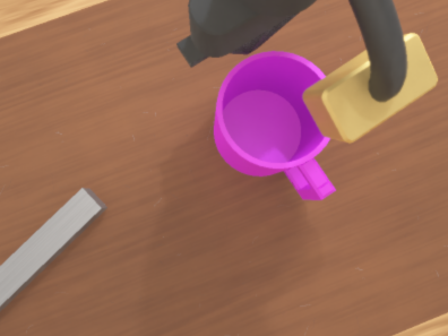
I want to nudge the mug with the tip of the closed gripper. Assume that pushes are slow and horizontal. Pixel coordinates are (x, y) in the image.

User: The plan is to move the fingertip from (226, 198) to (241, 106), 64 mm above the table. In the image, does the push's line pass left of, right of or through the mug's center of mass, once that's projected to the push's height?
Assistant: Left of it

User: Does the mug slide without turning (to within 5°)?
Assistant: No
